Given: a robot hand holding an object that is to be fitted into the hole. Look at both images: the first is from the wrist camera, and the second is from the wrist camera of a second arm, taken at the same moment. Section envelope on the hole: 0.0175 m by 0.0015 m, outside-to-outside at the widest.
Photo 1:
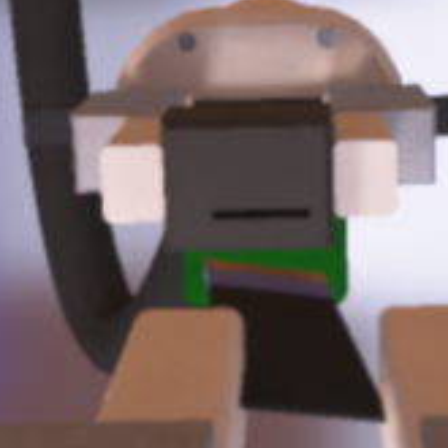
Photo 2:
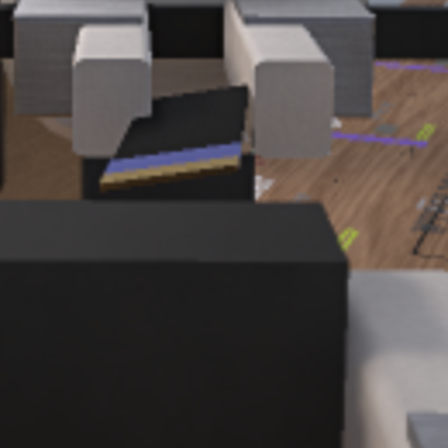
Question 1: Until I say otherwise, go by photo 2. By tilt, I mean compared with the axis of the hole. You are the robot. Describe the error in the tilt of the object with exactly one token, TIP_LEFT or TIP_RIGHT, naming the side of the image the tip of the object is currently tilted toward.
TIP_LEFT
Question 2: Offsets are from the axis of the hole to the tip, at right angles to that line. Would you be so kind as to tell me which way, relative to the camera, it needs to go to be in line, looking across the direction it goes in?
Toward the camera
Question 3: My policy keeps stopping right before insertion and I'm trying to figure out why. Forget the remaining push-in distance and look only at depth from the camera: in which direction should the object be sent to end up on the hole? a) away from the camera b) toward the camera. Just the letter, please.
b
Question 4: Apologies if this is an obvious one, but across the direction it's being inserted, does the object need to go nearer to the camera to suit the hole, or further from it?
nearer
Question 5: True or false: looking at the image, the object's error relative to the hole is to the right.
True
